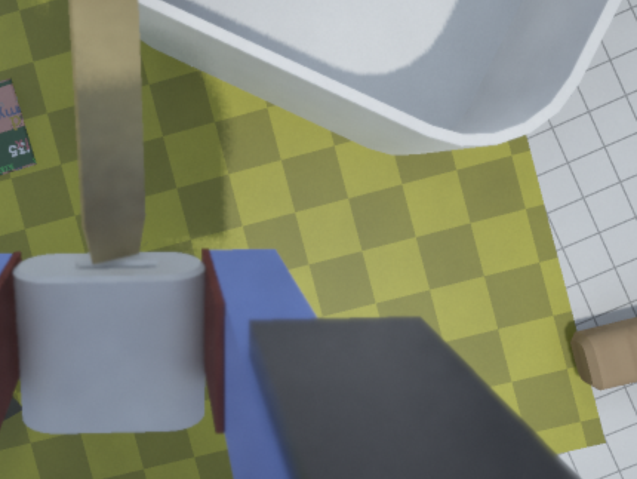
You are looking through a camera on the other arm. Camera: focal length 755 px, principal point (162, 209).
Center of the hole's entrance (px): (117, 264)
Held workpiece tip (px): (115, 258)
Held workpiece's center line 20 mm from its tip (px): (111, 160)
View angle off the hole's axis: 72°
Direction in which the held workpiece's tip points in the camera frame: [0.02, 0.96, 0.29]
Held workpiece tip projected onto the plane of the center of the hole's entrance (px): (116, 263)
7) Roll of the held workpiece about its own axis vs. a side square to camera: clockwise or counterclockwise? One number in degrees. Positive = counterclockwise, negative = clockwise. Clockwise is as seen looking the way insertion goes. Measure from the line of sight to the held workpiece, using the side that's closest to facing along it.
27
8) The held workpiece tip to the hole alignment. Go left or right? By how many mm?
0.3 mm right
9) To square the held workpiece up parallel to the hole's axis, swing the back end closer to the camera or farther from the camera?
Farther
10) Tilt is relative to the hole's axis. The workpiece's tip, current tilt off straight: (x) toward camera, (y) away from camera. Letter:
y
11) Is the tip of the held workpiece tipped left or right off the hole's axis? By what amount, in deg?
1° right
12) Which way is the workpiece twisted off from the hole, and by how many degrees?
Counterclockwise, 30°
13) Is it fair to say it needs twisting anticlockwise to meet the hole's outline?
No
